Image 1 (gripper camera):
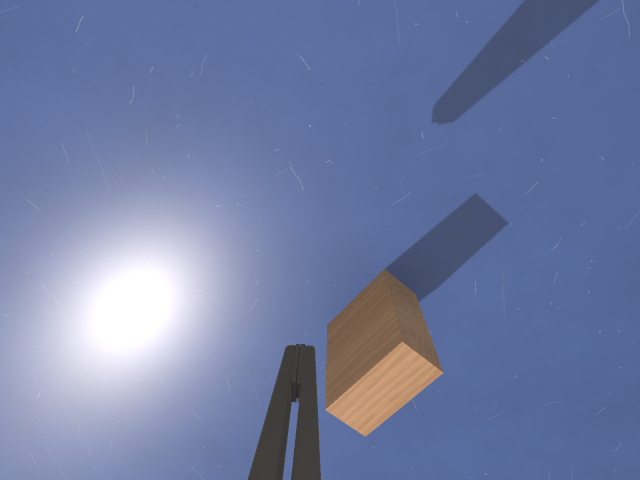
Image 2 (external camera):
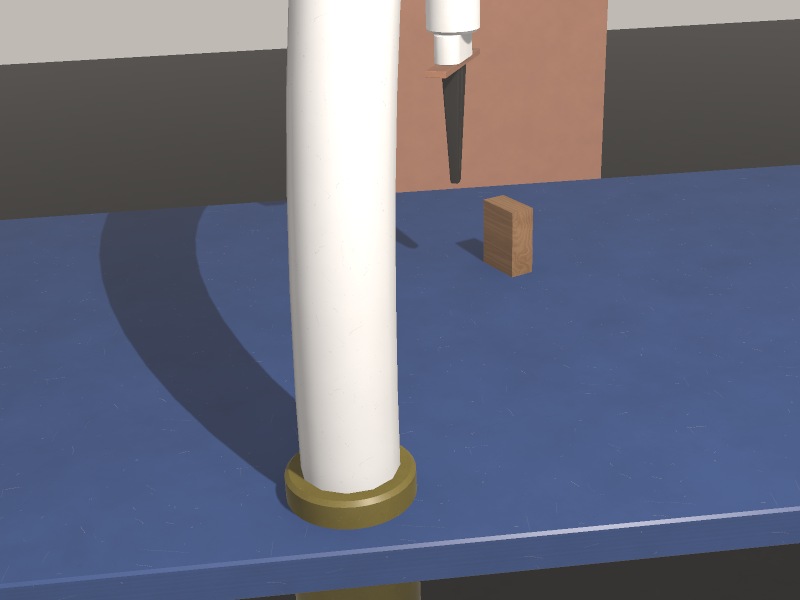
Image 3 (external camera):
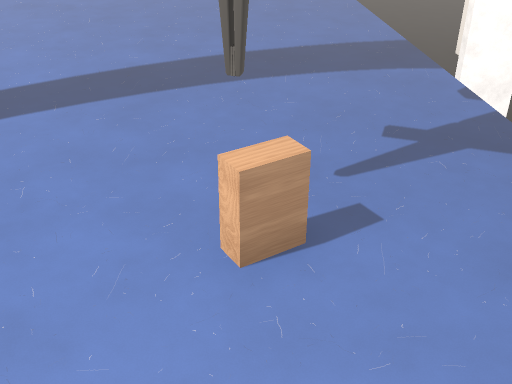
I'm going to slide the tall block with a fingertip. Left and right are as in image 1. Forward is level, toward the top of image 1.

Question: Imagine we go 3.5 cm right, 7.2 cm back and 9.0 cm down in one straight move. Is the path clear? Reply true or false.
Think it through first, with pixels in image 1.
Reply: Path of the gripper's tip: (300, 352) to (370, 358)
Height above the table: 9.8 cm to 0.8 cm
After 5.8 cm, a finger hits the tall block at (359, 393).
Answer: false
